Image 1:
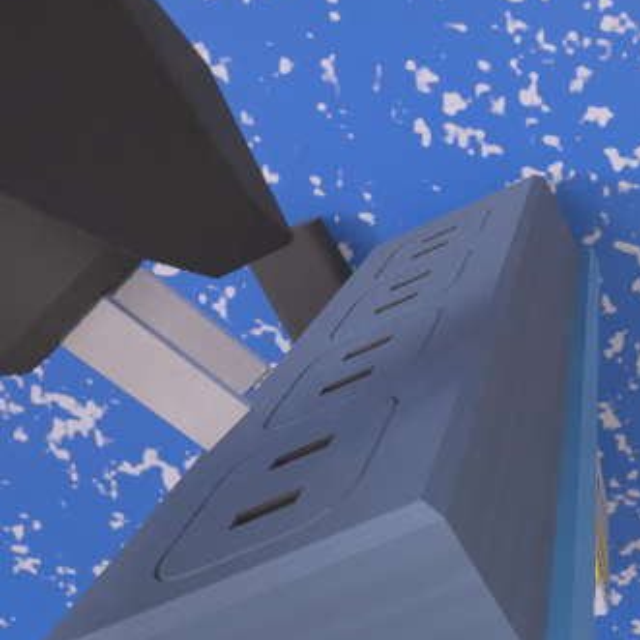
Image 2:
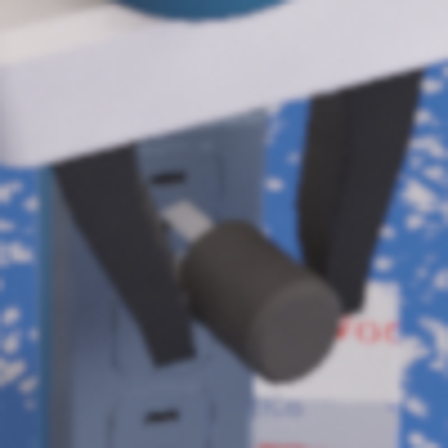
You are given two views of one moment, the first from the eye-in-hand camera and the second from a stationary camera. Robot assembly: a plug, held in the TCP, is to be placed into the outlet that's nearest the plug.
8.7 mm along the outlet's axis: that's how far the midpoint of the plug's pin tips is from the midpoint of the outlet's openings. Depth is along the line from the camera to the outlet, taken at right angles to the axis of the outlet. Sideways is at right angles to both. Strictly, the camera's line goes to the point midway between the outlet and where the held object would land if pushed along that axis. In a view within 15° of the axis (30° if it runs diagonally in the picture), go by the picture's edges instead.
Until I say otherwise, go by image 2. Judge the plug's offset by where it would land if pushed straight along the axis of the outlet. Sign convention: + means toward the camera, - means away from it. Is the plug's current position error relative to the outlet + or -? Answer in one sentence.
The error is -.
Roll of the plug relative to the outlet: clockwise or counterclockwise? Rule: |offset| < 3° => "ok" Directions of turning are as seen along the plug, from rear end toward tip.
Counterclockwise
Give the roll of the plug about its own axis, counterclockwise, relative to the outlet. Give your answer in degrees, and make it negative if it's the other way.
11
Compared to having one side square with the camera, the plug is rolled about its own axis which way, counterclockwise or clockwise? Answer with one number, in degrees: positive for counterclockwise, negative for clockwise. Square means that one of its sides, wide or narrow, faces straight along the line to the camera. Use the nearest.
-30
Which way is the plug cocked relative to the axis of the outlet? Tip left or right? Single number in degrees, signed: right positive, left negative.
-19
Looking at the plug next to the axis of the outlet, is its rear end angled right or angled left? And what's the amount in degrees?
Right, 19°
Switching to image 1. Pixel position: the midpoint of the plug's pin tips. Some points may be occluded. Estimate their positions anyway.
(244, 407)
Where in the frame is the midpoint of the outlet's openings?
(285, 478)
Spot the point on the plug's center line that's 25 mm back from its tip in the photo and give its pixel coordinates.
(33, 247)
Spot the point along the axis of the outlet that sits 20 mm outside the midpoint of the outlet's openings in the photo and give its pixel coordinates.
(178, 323)
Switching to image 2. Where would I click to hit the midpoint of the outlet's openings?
(168, 202)
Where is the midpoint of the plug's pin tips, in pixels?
(177, 231)
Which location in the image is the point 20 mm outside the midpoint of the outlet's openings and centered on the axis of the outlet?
(186, 253)
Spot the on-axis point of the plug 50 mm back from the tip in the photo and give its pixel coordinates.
(297, 335)
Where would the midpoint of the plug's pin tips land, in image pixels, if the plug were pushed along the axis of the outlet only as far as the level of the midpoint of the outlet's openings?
(169, 208)
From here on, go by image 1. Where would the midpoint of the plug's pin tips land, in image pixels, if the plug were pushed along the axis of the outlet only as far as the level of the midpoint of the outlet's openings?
(287, 471)
